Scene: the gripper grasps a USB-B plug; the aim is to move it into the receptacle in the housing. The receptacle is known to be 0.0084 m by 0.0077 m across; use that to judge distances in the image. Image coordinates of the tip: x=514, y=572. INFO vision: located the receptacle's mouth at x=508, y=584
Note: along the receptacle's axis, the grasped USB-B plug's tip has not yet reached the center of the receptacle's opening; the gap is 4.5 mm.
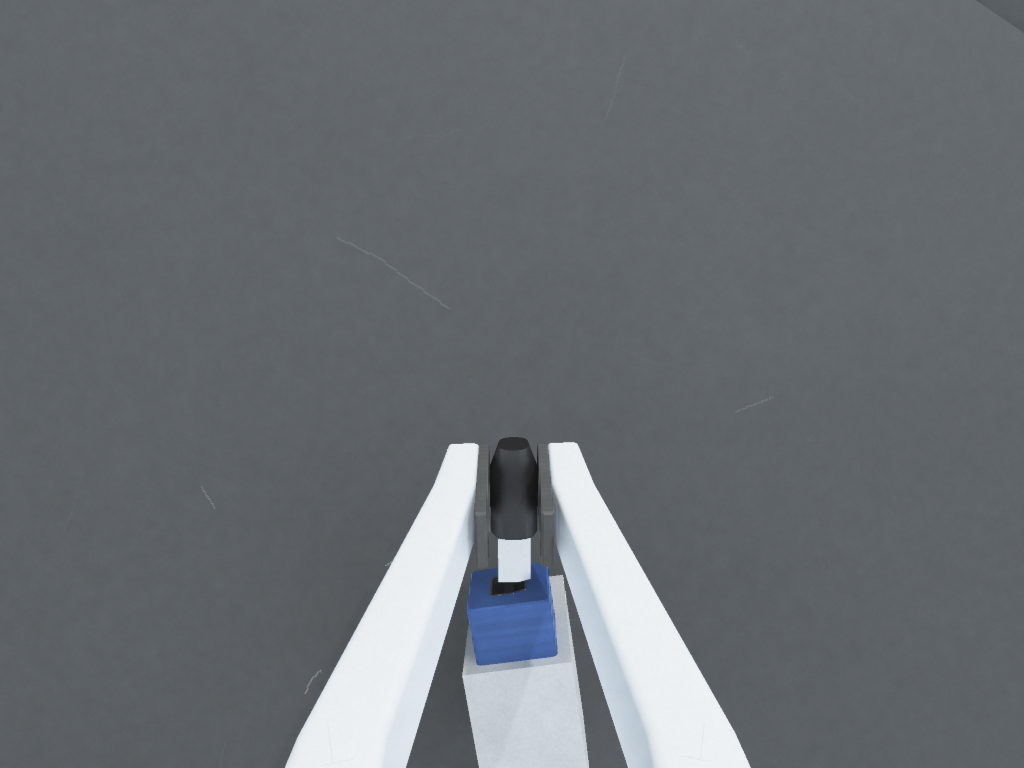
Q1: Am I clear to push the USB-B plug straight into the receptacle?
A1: No. Swing the USB-B plug's rear end 7° left and 10° farther from the camera, pivoting on its tip. Move the USB-B plug 2 mm left and 3 mm farther from the camera. Then guide it straight in.
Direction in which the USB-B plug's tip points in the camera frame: [0.01, 0.92, 0.39]
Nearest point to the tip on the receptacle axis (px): x=505, y=567
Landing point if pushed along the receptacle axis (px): x=517, y=589
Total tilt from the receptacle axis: 12°
